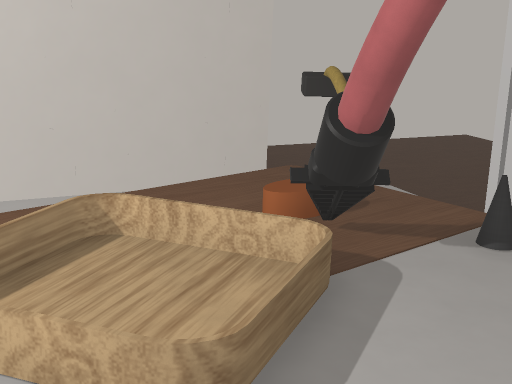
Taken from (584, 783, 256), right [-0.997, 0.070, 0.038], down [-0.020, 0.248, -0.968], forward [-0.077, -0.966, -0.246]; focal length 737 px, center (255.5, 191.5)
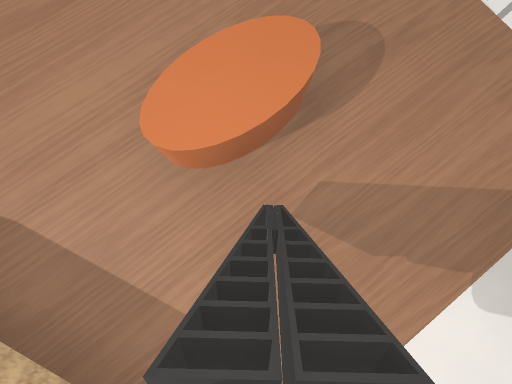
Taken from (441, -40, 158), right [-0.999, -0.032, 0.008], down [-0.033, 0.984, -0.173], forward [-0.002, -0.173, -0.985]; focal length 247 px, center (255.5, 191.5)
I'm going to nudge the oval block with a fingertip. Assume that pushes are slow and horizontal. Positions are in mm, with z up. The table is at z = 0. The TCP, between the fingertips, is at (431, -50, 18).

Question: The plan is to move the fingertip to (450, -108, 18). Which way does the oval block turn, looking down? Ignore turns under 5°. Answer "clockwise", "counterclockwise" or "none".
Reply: none

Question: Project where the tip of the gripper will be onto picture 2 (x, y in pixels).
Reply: (243, 120)

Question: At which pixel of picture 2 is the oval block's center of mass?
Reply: (235, 97)

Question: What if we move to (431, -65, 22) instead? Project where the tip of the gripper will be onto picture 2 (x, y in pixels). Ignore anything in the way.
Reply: (273, 189)

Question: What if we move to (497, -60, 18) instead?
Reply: (158, 196)
